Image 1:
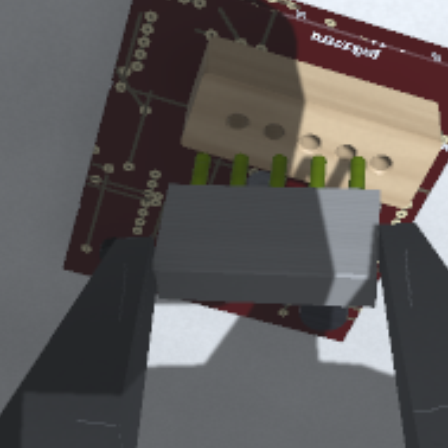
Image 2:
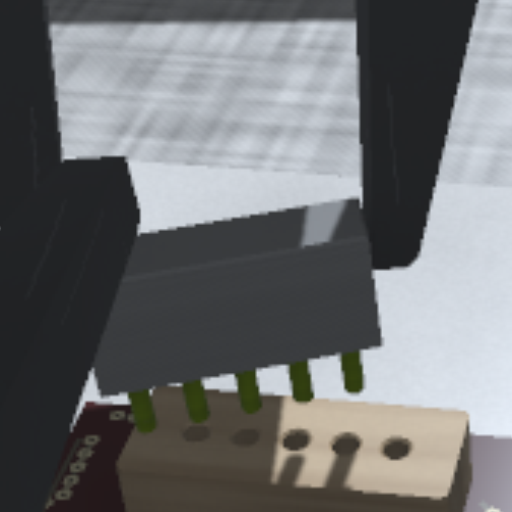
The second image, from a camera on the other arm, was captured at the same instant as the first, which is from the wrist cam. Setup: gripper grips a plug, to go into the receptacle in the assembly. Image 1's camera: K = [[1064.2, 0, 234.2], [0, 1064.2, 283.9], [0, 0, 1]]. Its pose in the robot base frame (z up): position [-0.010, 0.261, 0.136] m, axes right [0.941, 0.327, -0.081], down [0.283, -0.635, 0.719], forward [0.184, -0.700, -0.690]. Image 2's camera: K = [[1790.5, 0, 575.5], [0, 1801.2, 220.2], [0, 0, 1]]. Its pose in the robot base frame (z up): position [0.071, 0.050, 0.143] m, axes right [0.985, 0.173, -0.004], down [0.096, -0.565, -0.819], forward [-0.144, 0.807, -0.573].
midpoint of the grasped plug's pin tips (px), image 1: [280, 159]
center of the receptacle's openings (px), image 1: [310, 144]
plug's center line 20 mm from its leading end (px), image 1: [265, 278]
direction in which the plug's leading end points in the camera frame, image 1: [0.11, -0.78, 0.61]
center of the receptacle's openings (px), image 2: [295, 439]
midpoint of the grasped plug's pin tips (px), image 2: [251, 406]
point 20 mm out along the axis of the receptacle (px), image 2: [275, 277]
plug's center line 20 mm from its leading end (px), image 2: [221, 253]
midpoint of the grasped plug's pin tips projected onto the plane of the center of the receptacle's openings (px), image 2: [256, 439]
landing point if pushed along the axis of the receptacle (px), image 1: [281, 138]
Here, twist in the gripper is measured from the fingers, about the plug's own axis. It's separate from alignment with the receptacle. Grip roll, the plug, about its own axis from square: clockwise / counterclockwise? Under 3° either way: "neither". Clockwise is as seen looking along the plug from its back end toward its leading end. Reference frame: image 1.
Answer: neither
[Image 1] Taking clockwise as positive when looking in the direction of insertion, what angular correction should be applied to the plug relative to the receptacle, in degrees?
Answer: 20.8°
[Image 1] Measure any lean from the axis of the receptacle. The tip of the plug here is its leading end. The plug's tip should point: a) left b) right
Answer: a
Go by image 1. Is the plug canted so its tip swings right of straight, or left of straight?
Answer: Right
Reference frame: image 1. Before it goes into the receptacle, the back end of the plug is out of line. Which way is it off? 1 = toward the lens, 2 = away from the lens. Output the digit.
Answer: 2
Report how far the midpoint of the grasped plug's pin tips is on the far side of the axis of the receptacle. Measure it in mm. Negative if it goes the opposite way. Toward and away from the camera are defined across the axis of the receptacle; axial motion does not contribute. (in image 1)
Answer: -0.6
